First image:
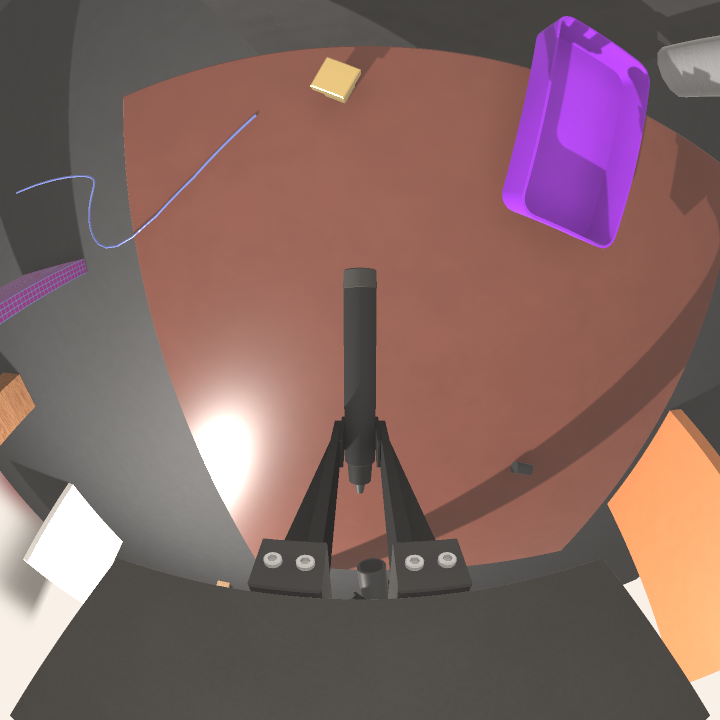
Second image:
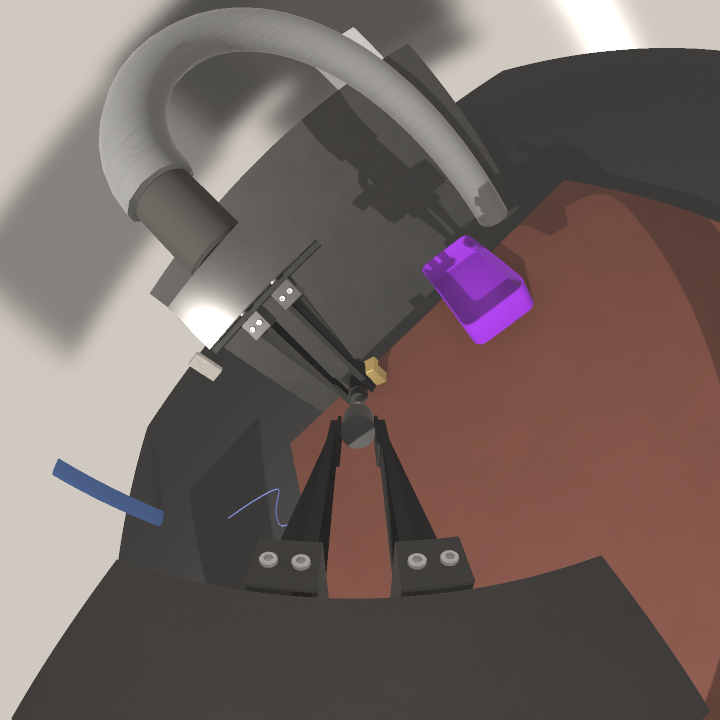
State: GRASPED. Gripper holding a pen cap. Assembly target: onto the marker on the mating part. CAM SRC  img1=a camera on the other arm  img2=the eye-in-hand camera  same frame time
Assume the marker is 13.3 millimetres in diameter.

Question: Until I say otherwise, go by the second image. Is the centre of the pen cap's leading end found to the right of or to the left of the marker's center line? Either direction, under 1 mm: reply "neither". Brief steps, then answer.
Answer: Leading end at (358,417), marker at (358,403)
Gap along the axis ≈ 49.8 mm
Pushed straight on, it lands at (357,391)
Its miss has a component of 0.1 px to the left
Scale that way ≈ 1.33 px/mm
Offset = 0.1 / 1.33 = 0.1 mm
Answer: neither
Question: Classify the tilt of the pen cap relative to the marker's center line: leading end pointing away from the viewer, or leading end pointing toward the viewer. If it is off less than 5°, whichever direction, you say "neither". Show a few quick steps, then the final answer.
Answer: Leading end at (358,417)
30 mm back along its center line: (357,430)
If it were straight, that would be at (358,440)
The difference has a component of 9.3 px toward the viewer
At about 1.72 px/mm, that's 9.3 / 1.72 = 5.4 mm
Its tail end leans asin(5.4 / 30) = 10° that way, so its leading end points away from the viewer
Answer: Away
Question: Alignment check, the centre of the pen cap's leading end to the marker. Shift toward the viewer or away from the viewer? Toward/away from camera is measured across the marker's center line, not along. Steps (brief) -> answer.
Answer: The second image: leading end at (358,417), marker at (358,403)
The first image: leading end at (371,565), marker at (360,491)
Let g be the gap along the axis, d the offset away from the second image's camera, and s the offset to the right in the second image
s ≈ -0.1 mm
In the second image it looks 8.4 mm out along the axis: 0.36 g + 0.93 d = 8.4
In the first image it looks 46.8 mm out along the axis: 0.86 g - 0.37 d - 0.34 s = 46.8
Solving: g = 49.9 mm, d = -10.3 mm
Answer: Away
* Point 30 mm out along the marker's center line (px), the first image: (360,534)
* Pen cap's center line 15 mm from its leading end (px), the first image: (373,583)
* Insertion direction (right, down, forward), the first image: [0.00, -0.99, -0.12]
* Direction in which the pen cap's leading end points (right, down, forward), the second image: [0.00, -0.05, 1.00]
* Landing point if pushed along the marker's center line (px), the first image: (372,498)
